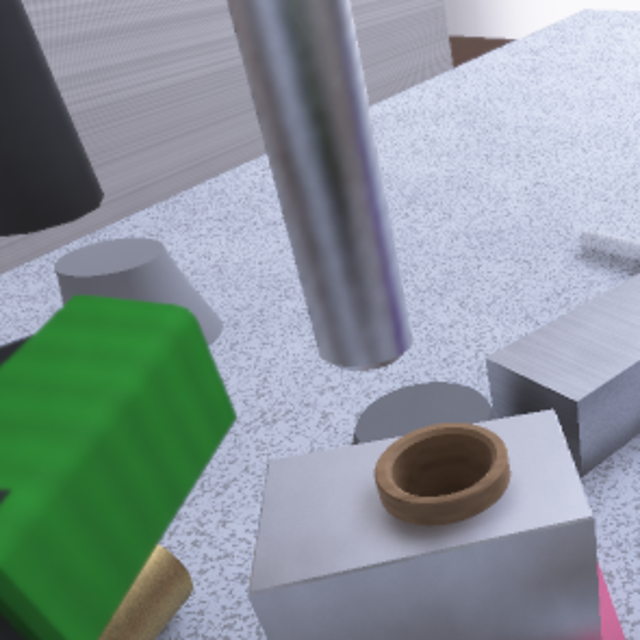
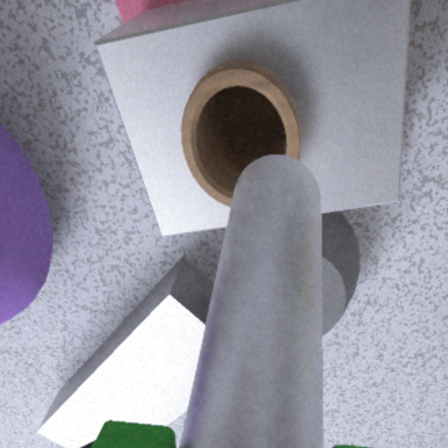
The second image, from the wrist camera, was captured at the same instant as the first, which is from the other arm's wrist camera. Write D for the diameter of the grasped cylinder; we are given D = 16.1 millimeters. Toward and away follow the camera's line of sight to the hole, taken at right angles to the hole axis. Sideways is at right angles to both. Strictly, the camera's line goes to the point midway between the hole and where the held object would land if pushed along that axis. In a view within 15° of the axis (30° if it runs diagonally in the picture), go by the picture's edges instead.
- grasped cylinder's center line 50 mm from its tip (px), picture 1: (301, 54)
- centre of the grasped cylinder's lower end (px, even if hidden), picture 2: (277, 199)
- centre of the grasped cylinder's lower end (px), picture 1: (368, 355)
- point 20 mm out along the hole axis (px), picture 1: (424, 377)
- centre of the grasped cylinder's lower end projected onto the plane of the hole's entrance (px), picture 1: (395, 460)
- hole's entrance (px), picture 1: (441, 460)
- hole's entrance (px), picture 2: (241, 146)
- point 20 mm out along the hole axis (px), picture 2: (231, 181)
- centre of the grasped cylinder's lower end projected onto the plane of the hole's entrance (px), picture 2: (282, 152)
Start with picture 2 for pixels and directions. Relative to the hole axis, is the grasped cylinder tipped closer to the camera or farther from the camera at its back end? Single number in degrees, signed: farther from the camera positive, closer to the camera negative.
4
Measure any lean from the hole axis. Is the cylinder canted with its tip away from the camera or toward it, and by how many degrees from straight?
Tip toward the camera, 4°
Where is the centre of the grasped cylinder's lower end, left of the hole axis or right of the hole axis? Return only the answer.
right
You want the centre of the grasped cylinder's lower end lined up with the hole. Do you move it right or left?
left
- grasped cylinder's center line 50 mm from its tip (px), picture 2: (257, 399)
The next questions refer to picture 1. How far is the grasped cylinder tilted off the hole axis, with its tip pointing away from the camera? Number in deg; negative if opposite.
-4
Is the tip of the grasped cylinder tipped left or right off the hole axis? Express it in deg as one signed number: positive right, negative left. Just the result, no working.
-1
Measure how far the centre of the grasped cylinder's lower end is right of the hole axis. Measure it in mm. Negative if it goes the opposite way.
-8.7
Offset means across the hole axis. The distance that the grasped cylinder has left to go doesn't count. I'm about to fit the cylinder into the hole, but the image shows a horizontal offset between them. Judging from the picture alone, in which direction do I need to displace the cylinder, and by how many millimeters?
Right, 8.7 mm.
